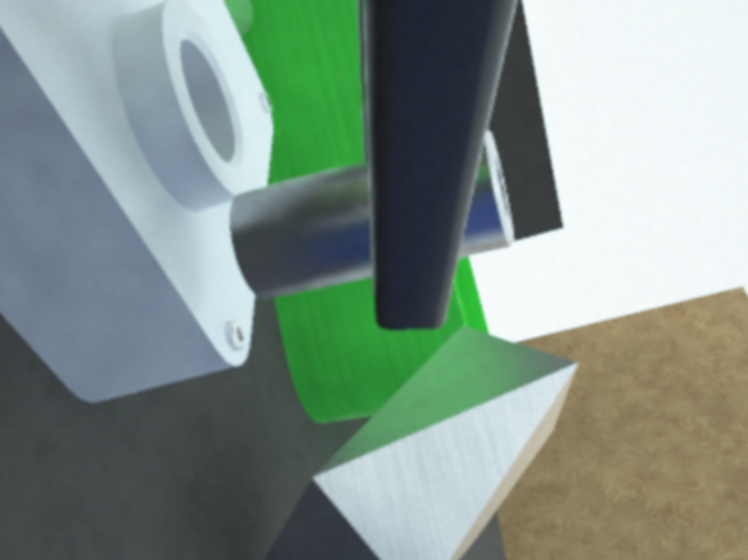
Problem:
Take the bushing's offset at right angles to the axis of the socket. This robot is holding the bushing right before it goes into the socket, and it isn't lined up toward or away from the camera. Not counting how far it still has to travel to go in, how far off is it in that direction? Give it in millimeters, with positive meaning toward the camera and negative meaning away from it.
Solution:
+14.4 mm
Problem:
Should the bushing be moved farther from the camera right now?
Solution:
Yes
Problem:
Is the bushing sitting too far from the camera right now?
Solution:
No
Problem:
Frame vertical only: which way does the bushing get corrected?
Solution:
Toward the top
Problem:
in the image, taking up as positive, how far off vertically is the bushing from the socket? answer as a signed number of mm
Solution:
-19.5 mm
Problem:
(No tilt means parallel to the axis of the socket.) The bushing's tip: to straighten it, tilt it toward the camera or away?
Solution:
Toward, by 4°.
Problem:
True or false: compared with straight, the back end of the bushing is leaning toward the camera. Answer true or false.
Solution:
true
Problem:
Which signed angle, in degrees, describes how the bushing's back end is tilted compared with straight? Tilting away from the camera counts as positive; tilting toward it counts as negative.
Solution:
-4°
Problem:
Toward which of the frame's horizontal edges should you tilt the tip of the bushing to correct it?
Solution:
Toward the bottom edge
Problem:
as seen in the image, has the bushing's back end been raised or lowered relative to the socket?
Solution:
it's been lowered.
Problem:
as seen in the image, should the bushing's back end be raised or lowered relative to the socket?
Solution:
it should be raised.
